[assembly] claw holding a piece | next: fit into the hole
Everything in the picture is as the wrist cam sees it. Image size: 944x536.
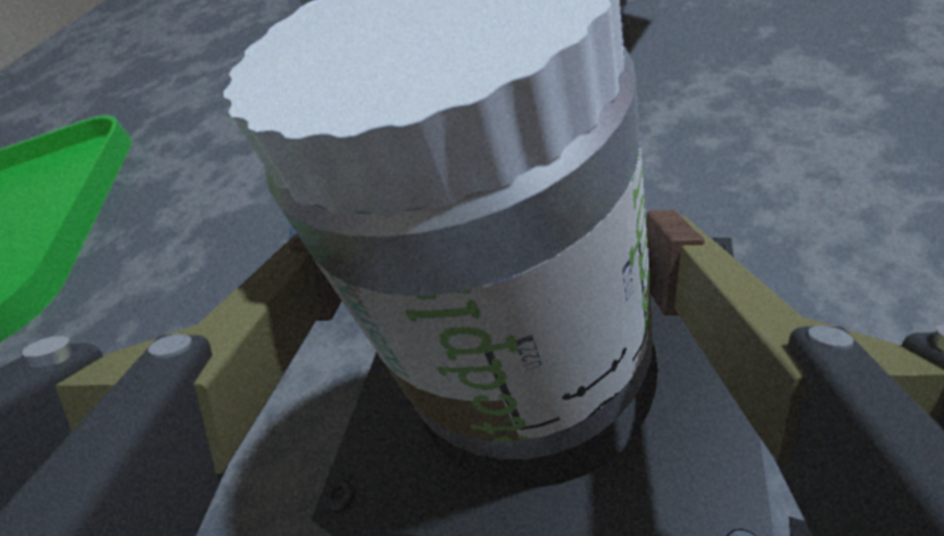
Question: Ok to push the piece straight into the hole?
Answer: Yes. It's lined up and straight, so slide it straight in.

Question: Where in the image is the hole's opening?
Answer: (532, 364)

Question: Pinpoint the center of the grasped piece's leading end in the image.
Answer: (524, 340)

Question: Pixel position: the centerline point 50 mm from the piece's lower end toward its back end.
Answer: (470, 182)

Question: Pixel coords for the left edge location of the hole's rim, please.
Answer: (418, 402)

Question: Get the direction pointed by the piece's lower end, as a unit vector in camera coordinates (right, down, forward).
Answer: [0.24, 0.70, 0.67]

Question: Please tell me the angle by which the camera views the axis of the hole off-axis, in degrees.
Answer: 34°

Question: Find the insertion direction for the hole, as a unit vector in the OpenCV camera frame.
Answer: [0.24, 0.70, 0.67]

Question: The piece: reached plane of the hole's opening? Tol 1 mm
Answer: No

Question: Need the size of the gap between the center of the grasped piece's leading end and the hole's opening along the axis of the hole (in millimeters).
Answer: 10.3 mm

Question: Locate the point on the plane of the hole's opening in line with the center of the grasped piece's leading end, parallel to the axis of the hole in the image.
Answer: (531, 363)

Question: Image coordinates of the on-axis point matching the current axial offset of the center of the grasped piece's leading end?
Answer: (524, 341)

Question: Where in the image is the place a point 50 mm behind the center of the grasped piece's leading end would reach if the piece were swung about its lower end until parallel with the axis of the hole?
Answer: (470, 182)

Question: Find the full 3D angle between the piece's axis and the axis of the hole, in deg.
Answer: 0°
